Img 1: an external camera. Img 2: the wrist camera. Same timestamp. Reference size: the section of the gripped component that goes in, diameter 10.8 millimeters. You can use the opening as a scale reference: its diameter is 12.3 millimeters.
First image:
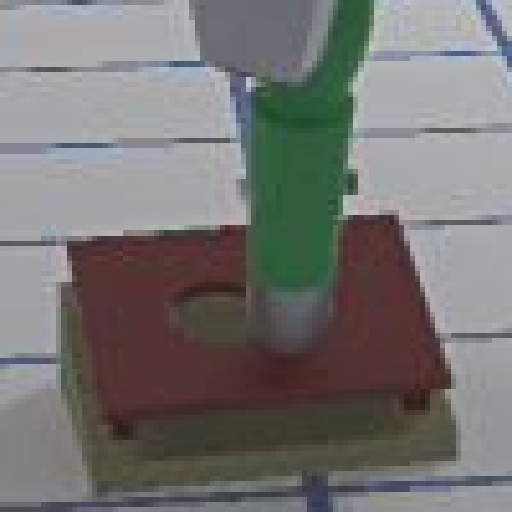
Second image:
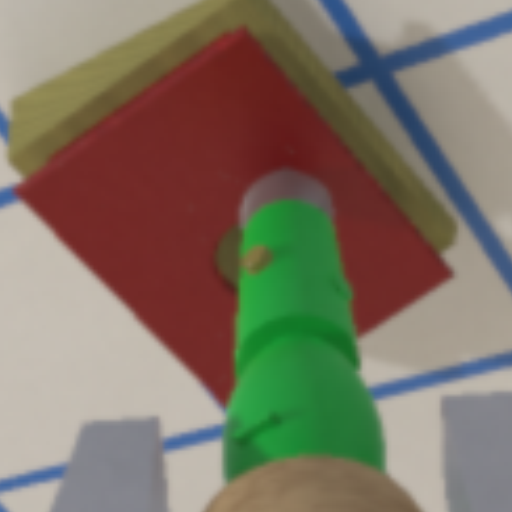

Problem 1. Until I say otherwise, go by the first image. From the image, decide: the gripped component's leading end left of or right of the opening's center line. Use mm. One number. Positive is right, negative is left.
9
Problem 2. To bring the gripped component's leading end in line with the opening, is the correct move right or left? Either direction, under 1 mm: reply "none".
left
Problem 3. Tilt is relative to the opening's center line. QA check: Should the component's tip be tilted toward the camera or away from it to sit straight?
The tip should be tilted 2° away from the camera.
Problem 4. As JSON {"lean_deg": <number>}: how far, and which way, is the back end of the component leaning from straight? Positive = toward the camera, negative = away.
{"lean_deg": -2}
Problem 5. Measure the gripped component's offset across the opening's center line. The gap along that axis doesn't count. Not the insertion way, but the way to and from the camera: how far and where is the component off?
7 mm too close to the camera
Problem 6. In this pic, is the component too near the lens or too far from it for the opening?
Too near
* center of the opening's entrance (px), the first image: (220, 311)
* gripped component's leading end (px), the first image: (287, 338)
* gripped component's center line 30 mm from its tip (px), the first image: (299, 142)
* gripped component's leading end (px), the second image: (285, 191)
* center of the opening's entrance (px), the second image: (265, 259)
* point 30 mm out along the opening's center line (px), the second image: (284, 406)
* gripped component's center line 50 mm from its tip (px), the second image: (304, 454)
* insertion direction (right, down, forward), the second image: [-0.10, -0.41, 0.91]
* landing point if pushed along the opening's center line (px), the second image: (284, 185)
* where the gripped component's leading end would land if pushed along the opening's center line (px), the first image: (286, 347)
